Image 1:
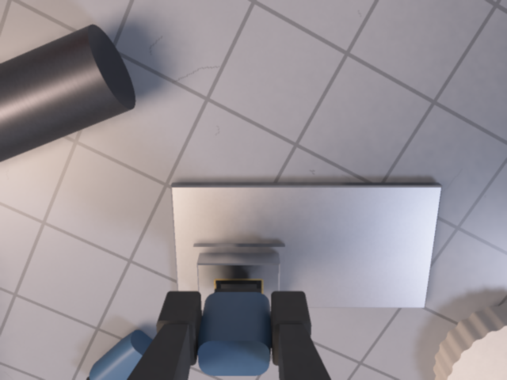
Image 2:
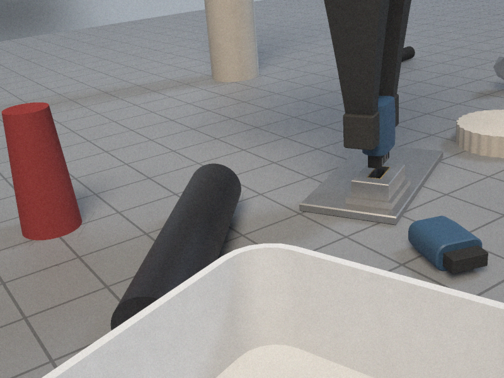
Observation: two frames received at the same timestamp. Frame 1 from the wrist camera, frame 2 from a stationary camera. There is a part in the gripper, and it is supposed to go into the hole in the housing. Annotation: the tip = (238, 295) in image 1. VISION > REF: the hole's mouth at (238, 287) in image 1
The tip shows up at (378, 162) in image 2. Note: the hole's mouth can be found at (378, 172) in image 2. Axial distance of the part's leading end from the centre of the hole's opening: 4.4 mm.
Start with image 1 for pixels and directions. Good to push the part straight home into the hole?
Yes. It's lined up and straight, so push it straight in.
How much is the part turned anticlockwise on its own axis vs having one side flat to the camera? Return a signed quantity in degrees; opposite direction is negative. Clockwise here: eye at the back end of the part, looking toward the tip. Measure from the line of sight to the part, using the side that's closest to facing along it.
4
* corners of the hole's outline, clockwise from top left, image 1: (215, 280), (261, 280), (261, 295), (216, 295)
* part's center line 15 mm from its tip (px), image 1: (236, 326)
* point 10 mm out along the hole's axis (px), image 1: (237, 306)
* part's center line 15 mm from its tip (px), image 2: (378, 130)
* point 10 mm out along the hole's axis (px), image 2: (378, 150)
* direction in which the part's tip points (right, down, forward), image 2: [0.08, 0.92, 0.39]
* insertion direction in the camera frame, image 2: [0.08, 0.92, 0.39]
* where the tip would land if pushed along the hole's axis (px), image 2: (378, 172)
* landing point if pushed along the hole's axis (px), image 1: (238, 288)
